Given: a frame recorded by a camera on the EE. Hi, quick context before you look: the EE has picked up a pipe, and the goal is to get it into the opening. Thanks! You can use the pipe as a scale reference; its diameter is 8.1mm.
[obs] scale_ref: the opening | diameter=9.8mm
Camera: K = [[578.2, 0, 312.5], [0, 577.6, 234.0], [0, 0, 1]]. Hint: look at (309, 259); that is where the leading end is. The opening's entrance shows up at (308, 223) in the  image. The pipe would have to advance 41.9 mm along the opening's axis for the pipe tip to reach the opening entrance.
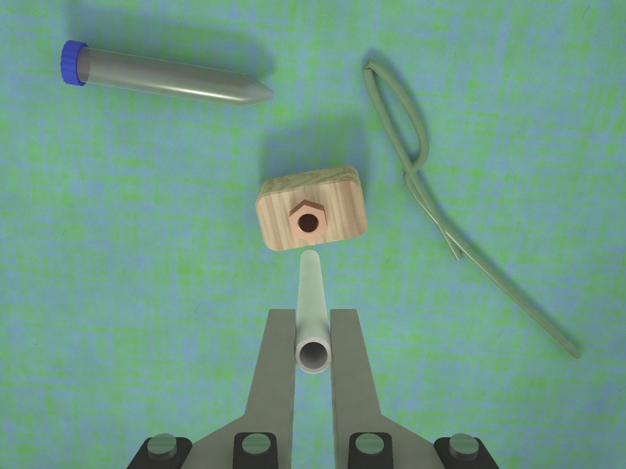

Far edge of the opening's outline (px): (308, 232)
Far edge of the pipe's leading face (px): (309, 268)
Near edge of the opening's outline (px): (308, 214)
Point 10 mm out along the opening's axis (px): (308, 231)
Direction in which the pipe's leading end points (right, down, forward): [-0.01, -0.12, 0.99]
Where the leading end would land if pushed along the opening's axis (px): (310, 221)
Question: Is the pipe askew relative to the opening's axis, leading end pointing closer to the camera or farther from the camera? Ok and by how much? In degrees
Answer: 17° farther
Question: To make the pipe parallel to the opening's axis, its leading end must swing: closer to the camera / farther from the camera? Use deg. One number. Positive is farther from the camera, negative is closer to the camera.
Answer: -17
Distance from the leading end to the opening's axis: 1.4 mm
